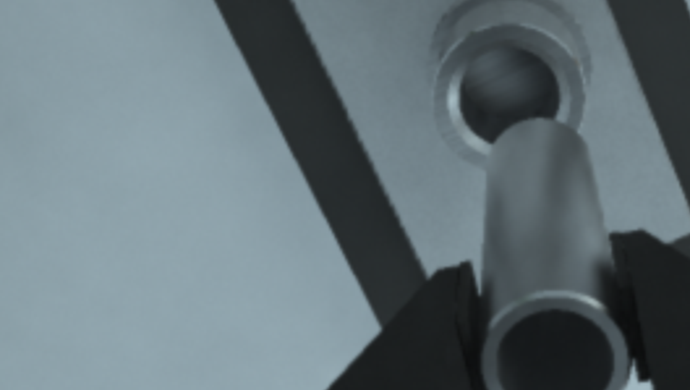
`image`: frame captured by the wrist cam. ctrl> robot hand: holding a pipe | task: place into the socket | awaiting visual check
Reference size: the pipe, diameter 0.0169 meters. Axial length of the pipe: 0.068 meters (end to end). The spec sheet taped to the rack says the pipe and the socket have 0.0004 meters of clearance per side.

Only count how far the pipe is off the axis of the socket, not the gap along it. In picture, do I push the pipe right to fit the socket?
No

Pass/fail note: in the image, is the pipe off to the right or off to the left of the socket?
Off to the right

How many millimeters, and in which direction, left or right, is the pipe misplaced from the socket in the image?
5 mm, right

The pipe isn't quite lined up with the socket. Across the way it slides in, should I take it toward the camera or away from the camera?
toward
